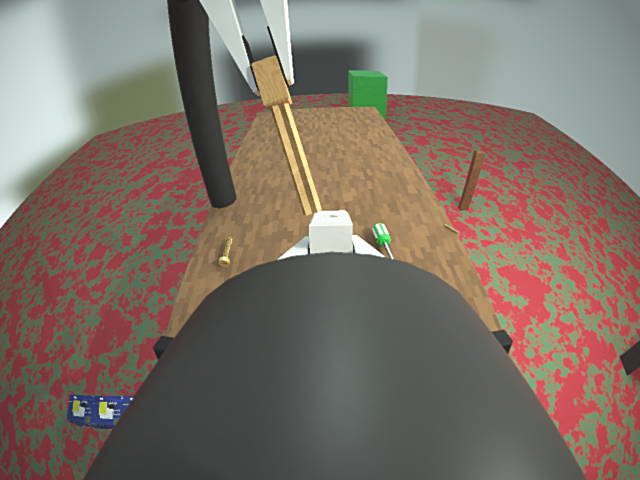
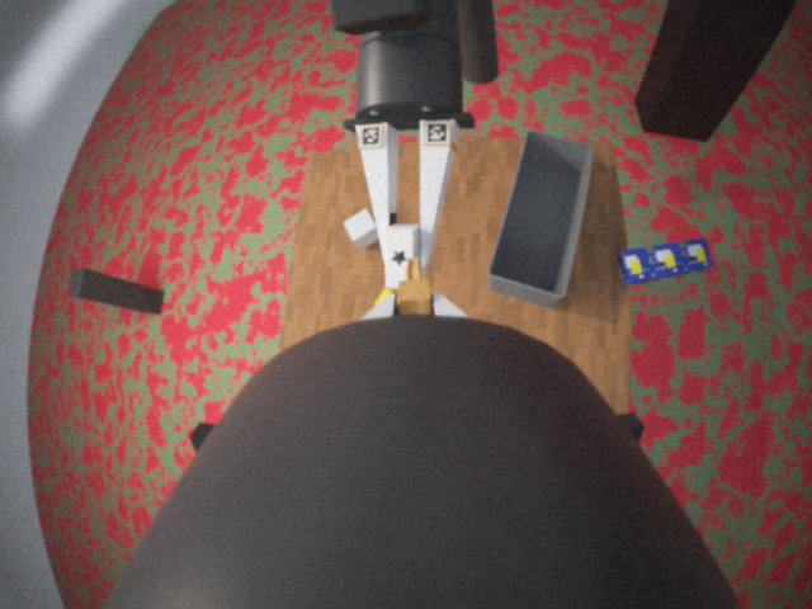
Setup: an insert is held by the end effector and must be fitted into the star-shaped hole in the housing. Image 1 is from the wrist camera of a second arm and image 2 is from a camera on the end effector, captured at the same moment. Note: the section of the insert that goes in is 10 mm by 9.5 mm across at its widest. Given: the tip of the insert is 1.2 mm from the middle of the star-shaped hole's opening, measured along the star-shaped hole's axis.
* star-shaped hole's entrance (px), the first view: [330, 216]
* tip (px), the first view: [312, 213]
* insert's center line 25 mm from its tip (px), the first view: [298, 167]
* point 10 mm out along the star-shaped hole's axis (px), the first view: [330, 196]
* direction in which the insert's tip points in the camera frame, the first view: [0.29, 0.93, 0.22]
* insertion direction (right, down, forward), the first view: [0.03, 0.97, 0.24]
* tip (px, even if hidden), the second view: [412, 263]
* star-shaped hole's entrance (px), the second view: [399, 257]
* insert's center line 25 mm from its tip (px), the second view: [413, 273]
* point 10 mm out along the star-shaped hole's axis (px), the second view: [394, 261]
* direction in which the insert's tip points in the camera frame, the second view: [0.01, -0.34, 0.94]
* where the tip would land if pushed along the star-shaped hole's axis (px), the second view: [413, 263]
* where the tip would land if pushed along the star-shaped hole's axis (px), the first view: [312, 215]
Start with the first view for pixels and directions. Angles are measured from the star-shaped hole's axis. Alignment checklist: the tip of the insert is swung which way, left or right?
right
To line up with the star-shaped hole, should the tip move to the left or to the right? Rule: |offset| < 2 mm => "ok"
right
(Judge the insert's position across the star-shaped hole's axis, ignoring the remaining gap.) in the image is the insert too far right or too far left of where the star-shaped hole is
too far left
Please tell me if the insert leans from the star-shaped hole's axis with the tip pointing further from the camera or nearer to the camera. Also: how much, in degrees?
nearer, 1 degree
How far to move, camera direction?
3.6 mm toward the camera.
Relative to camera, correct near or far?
Near
